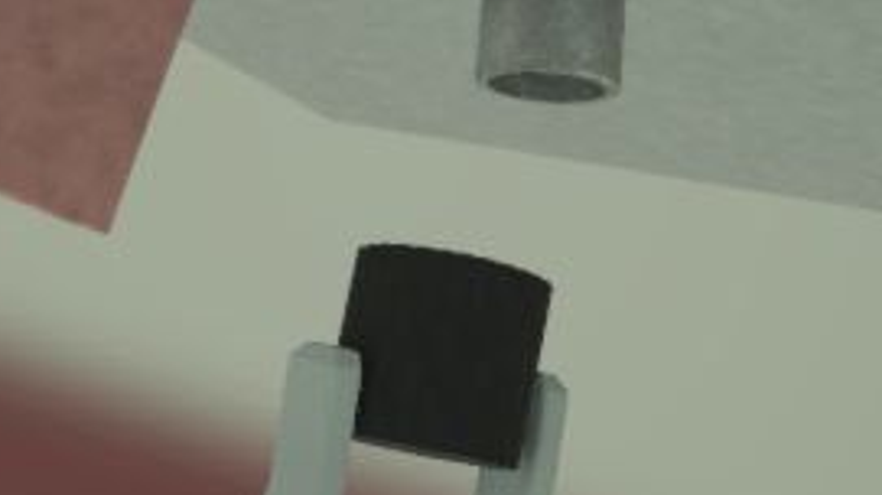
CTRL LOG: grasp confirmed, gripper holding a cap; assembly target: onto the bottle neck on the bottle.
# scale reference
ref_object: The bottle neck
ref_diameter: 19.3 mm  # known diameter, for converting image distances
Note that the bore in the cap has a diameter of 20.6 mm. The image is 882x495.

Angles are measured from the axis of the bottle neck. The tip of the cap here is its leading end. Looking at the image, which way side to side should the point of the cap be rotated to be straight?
Left
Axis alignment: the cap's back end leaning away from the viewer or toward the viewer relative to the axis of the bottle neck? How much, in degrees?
4° toward
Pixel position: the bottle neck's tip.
(547, 87)
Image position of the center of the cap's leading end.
(455, 269)
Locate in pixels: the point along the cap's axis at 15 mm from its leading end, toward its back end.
(431, 384)
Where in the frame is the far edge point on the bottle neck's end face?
(544, 103)
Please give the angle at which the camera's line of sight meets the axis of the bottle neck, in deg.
76
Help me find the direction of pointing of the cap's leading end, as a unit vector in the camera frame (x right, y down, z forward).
[0.20, -0.95, 0.25]
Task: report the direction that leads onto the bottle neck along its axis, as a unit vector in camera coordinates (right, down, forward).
[0.10, -0.97, 0.20]
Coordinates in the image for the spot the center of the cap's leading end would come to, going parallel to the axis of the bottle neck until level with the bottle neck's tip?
(472, 77)
